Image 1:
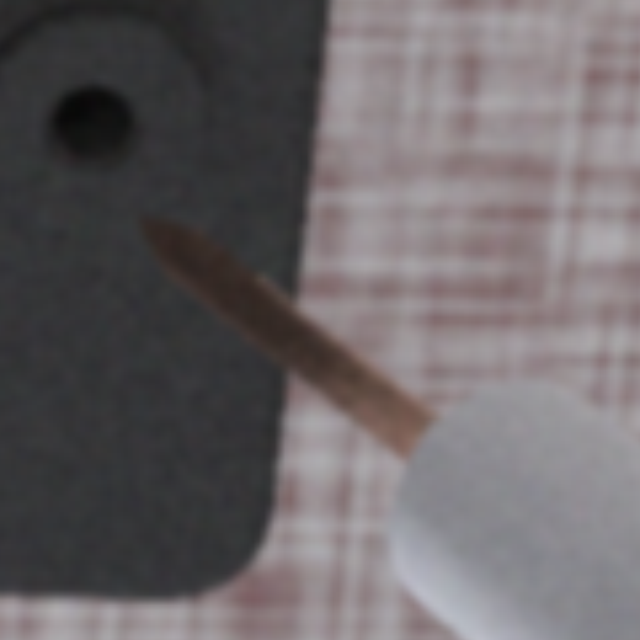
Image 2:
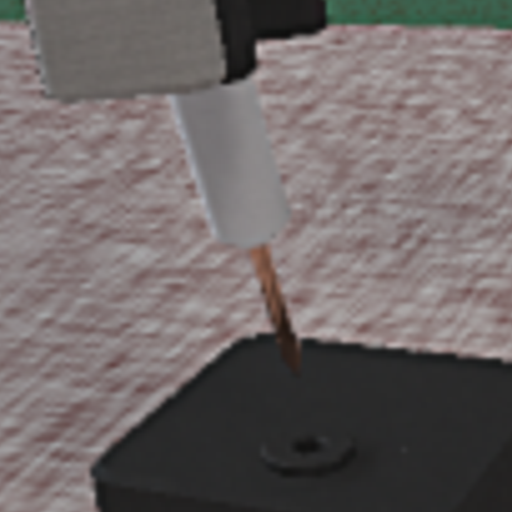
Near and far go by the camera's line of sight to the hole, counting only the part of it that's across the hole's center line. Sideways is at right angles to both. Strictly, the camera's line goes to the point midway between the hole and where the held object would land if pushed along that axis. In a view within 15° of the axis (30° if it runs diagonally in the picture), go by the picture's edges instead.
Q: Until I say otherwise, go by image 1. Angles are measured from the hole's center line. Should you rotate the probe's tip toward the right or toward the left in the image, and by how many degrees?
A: Toward the right, 18°

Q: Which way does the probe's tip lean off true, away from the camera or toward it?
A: Toward

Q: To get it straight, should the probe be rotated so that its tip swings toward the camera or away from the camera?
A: Away from the camera
